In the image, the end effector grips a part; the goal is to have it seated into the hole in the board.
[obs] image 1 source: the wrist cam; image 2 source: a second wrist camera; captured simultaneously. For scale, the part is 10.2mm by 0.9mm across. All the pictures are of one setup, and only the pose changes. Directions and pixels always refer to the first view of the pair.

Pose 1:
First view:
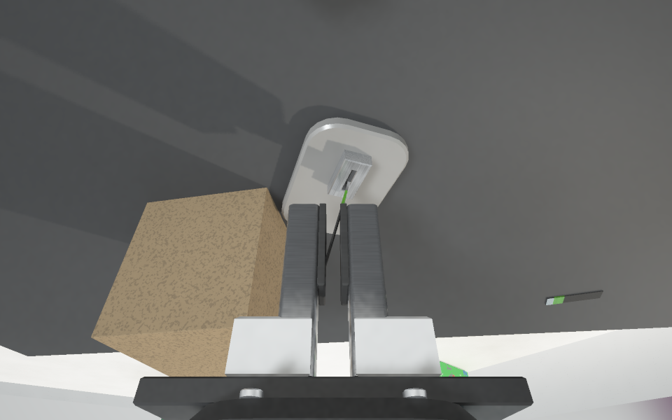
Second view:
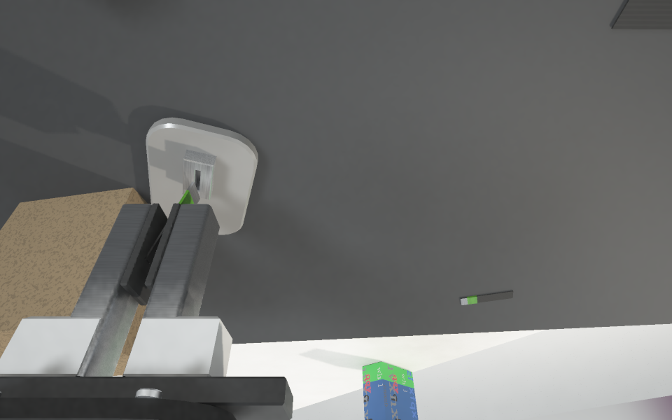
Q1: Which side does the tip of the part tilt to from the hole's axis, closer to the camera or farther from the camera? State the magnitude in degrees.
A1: 2° closer
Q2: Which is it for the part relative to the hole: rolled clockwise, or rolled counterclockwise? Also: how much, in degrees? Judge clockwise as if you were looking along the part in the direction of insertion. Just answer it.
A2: 12° counterclockwise
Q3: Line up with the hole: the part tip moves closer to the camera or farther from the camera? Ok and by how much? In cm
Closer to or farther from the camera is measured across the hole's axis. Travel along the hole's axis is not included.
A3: 0.3 cm closer
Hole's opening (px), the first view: (348, 181)
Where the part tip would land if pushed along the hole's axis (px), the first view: (347, 185)

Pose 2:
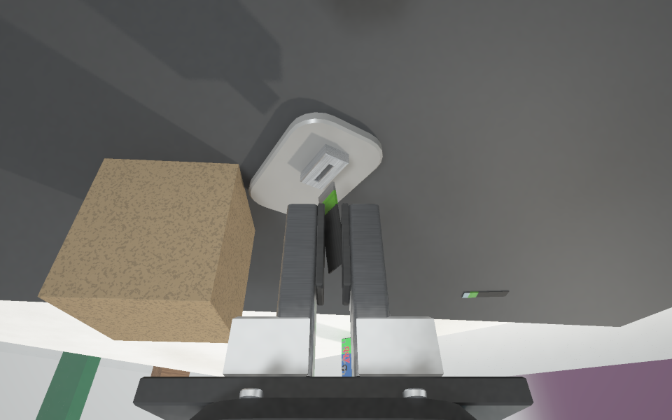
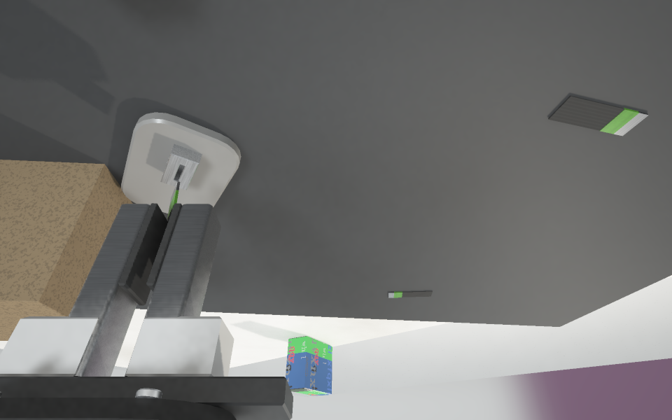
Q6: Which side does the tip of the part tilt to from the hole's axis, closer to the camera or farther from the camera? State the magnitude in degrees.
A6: 2° farther
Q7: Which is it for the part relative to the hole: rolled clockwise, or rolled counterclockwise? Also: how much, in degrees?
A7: 0°
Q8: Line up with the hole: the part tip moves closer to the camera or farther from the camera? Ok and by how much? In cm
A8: 0.1 cm farther
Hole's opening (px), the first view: (323, 173)
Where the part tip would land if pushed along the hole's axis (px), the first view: (326, 172)

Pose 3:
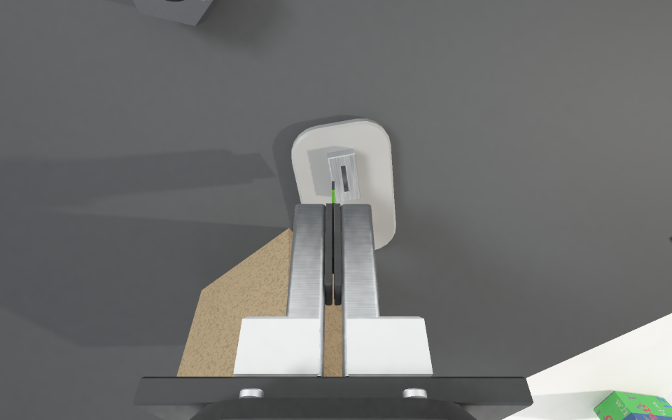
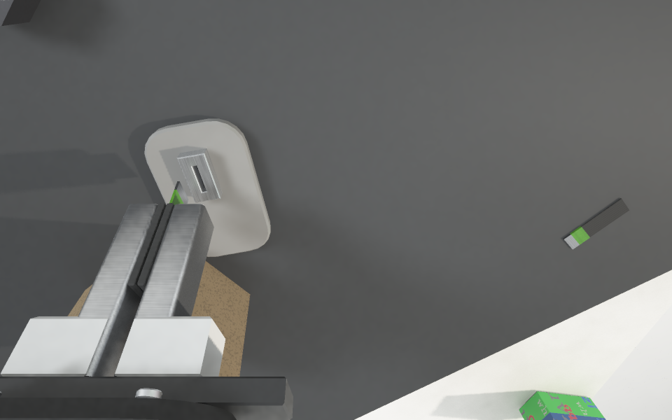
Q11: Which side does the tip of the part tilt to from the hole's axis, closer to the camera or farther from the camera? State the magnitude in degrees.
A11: 18° closer
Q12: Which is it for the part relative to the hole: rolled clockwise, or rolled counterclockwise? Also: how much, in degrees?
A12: 7° clockwise
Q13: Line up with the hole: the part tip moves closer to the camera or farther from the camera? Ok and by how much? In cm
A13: 0.1 cm closer
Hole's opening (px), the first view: (345, 179)
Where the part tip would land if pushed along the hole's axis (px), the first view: (331, 184)
